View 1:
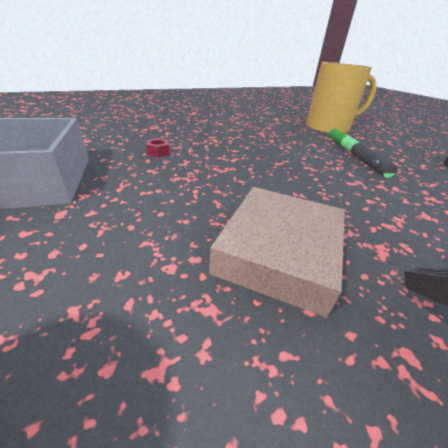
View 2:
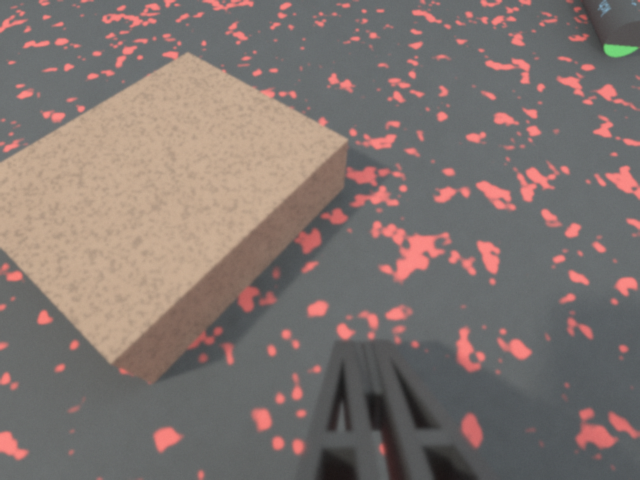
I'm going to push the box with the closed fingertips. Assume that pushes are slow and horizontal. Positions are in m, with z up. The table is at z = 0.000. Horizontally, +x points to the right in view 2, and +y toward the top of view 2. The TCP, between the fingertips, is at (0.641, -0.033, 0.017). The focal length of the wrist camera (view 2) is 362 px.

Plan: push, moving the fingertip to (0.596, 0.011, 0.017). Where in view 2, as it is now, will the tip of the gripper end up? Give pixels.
(195, 198)

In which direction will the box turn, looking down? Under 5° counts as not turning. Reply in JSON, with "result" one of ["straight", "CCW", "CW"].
{"result": "straight"}

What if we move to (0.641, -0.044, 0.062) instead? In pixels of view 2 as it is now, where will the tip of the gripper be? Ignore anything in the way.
(413, 354)

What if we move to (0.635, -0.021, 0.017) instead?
(333, 305)
